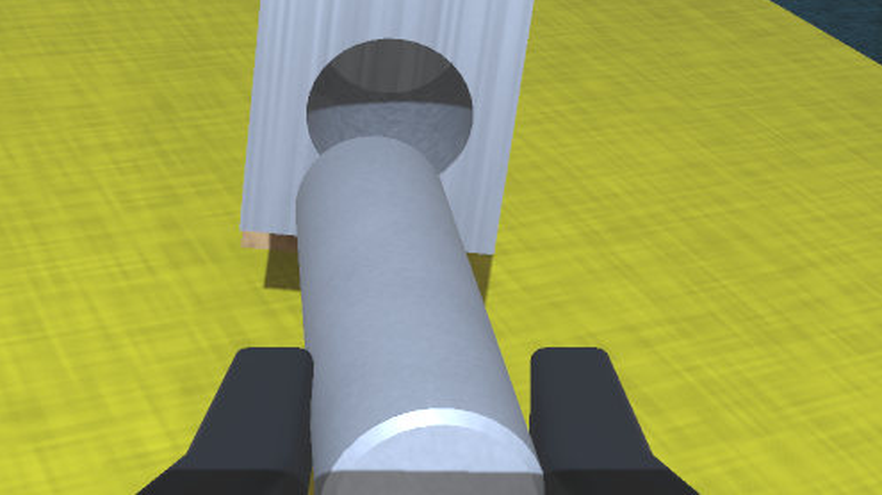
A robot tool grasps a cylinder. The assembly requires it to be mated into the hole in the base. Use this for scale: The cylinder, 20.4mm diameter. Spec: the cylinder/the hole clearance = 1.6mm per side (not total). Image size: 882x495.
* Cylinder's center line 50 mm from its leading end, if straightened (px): (362, 434)
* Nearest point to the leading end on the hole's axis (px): (389, 151)
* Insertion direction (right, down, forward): [-0.03, -0.35, 0.94]
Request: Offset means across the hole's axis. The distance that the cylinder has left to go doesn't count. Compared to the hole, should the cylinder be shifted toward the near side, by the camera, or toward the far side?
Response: Toward the near side, 8 mm.
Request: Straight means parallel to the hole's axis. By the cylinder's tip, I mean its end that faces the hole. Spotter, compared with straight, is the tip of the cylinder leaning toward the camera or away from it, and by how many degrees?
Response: Away from the camera, 9°
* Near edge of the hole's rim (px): (391, 38)
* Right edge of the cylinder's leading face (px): (436, 204)
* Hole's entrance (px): (389, 115)
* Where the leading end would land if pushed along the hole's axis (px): (371, 167)
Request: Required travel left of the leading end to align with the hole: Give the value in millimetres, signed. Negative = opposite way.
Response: -2
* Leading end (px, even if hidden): (370, 205)
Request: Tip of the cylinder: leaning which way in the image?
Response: Left
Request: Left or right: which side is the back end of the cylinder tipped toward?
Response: Right
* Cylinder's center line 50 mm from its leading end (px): (404, 369)
